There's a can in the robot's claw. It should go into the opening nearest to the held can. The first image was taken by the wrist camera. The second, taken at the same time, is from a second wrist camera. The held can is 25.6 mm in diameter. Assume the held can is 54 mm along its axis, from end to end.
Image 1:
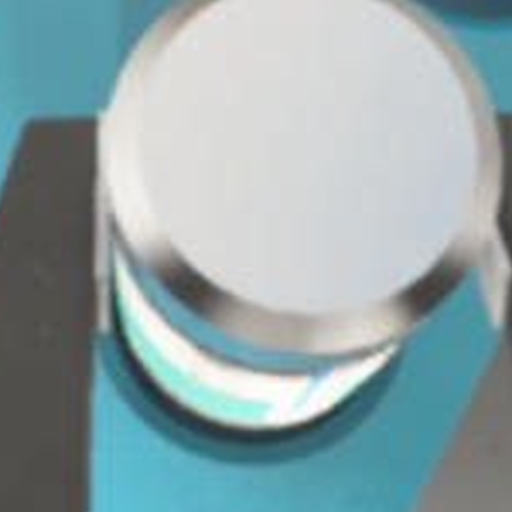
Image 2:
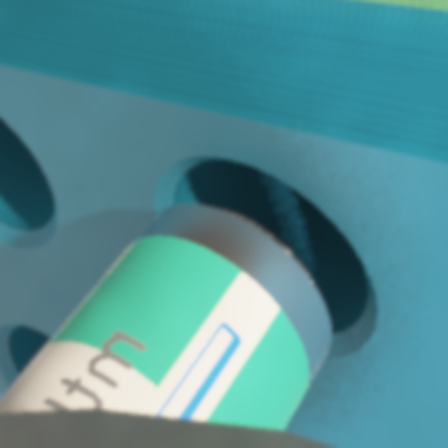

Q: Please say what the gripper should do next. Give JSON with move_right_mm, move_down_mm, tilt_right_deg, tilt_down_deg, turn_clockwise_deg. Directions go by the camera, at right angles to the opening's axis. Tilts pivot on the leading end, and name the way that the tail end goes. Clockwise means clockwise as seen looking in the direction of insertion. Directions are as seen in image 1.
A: {"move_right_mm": -0.2, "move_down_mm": 0.0, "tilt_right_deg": 0, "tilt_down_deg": 0, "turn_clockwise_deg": 0}
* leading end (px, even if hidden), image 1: (253, 286)
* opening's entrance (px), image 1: (248, 293)
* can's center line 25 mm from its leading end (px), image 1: (272, 232)
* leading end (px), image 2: (242, 277)
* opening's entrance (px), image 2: (257, 258)
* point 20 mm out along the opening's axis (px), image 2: (174, 374)
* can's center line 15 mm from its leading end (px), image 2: (179, 365)
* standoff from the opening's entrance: 0.0038 m
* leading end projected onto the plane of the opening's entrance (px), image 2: (256, 257)
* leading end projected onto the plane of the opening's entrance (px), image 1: (250, 293)
